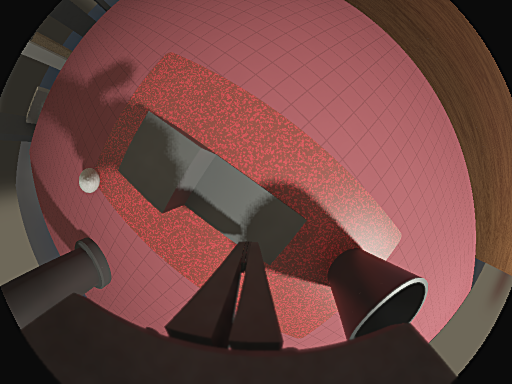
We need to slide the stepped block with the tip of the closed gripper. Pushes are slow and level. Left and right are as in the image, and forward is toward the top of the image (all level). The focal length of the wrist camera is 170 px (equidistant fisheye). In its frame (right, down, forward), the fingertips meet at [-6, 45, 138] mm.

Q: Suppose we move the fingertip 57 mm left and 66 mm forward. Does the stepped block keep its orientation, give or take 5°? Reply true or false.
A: true

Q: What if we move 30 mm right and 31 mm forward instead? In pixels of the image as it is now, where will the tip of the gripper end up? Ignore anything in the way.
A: [286, 210]

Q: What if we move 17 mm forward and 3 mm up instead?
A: [248, 227]

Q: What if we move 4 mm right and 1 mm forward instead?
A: [253, 244]
